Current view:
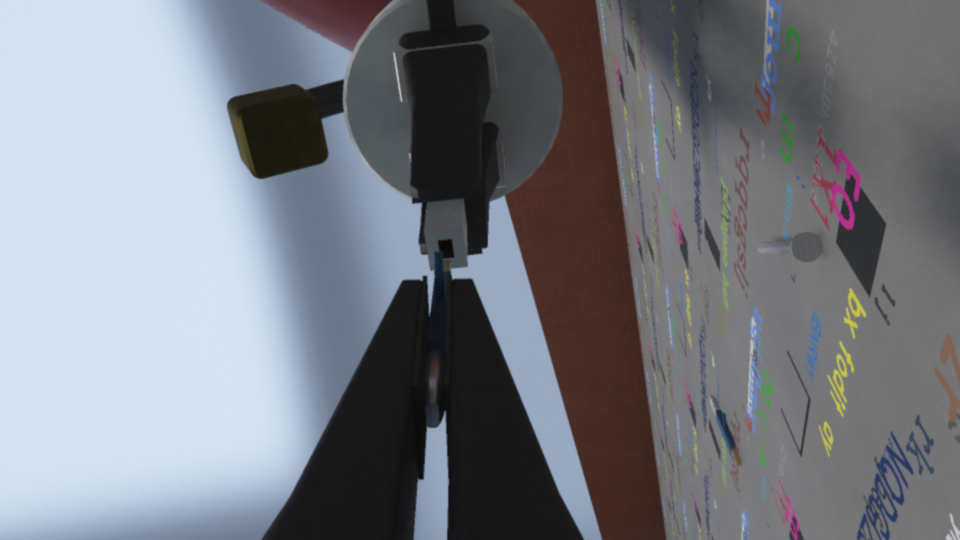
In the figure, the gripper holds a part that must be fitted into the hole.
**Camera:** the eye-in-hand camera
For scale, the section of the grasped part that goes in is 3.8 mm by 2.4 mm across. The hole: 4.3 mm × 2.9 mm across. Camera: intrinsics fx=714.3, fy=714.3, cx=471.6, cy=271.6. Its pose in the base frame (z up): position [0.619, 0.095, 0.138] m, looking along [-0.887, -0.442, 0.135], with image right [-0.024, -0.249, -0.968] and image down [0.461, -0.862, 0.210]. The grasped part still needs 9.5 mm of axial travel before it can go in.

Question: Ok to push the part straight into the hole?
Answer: Not yet. Turn the part 5.3° counterclockwise, as seen from its back end. Then guide it straight in.
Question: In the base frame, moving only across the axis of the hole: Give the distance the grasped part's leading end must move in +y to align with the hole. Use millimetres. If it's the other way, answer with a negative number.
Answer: 0.0
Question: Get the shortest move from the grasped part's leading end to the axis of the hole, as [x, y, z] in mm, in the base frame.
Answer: [0.0, 0.0, 0.1]
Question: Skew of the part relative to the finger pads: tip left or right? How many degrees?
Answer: right, 1.1°
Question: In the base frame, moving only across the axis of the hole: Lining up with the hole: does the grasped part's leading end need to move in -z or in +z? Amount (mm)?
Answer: +z, 0.1 mm
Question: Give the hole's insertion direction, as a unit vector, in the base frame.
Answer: [-1.00, 0.00, 0.04]
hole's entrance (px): (446, 249)
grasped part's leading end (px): (445, 268)
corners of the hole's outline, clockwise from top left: (438, 241), (451, 239), (453, 257), (440, 258)
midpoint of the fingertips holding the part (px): (439, 316)
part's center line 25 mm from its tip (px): (440, 327)
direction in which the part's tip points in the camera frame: [0.00, -0.43, 0.90]
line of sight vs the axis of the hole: 25.1°
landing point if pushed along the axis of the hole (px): (446, 248)
